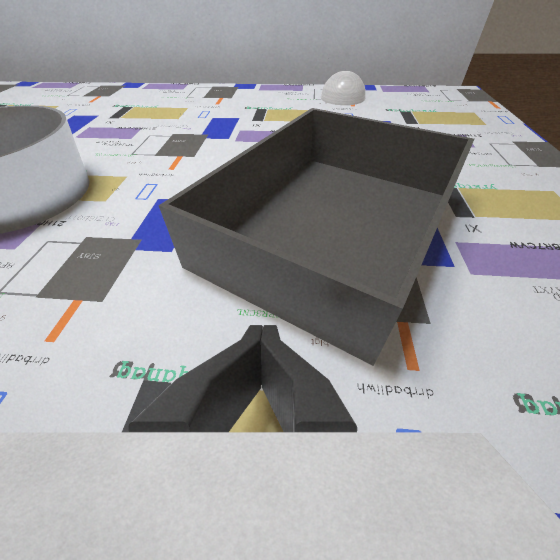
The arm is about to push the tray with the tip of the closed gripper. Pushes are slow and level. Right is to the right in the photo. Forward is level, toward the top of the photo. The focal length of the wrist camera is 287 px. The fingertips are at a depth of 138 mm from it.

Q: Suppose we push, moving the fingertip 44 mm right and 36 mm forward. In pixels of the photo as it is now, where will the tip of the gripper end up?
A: (344, 289)

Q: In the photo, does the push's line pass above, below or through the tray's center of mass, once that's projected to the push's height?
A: Below it

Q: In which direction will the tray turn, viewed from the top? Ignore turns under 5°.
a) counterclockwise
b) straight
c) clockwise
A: a

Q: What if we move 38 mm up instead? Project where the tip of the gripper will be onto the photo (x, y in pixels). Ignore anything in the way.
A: (257, 298)
